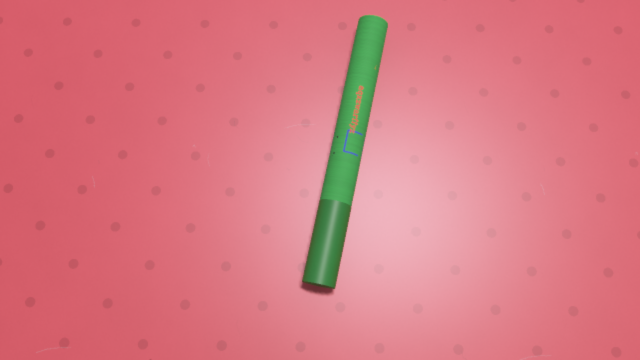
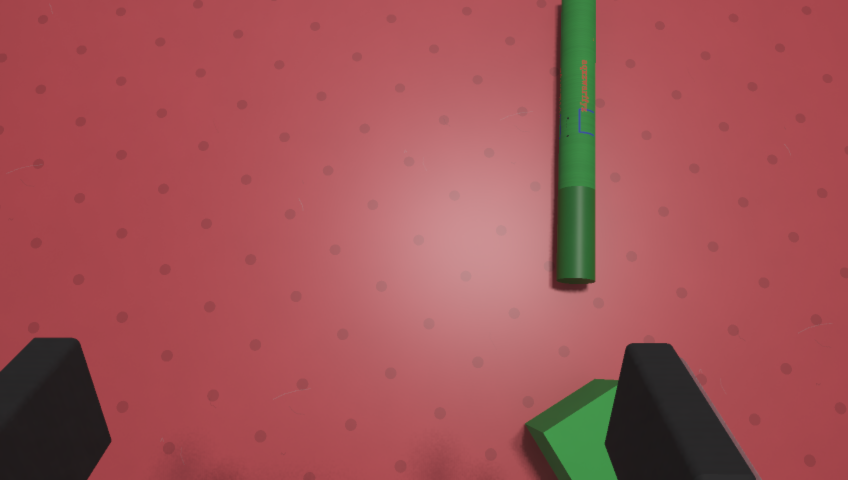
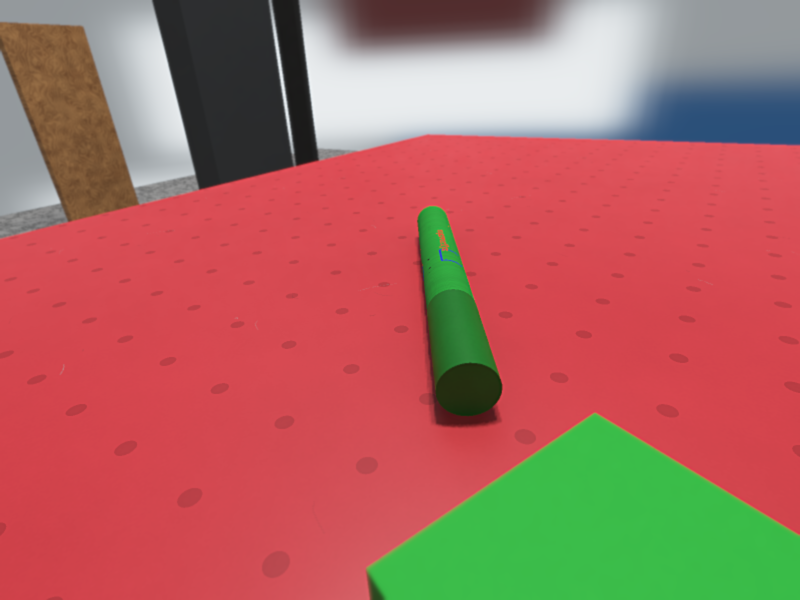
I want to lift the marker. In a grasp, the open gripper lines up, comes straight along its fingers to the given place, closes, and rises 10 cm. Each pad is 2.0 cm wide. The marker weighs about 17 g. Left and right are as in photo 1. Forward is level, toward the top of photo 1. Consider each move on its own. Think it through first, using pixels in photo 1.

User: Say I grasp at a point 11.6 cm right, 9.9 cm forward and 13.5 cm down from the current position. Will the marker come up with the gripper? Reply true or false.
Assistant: Open fingertips: (298, 130) and (473, 154)
Their height above the table: 1.3 cm
Way in: clear.
The fingers overlap it by 1.3 cm from their tips.
Width at the pads: 1.5 cm
Once gripped, the pads press on it about 5° from head-on.
Weight: about 17 g
Center of mass: (347, 147)
The pads can hold that.
Answer: true

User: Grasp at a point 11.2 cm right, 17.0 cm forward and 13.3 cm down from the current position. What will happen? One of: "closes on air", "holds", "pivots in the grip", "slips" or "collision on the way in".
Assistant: Open fingertips: (291, 0) and (457, 22)
Their height above the table: 1.4 cm
Way in: clear.
The fingers overlap it by 1.1 cm from their tips.
Width at the pads: 1.5 cm
Once gripped, the pads press on it about 5° from head-on.
Weight: about 17 g
Center of mass: (347, 147)
The pads can hold that.
Answer: holds
